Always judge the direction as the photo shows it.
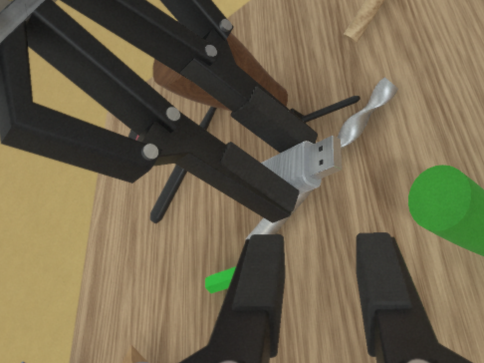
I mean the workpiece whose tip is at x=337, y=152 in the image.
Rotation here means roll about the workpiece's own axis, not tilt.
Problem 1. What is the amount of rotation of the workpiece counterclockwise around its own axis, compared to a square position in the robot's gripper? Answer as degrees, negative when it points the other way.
18
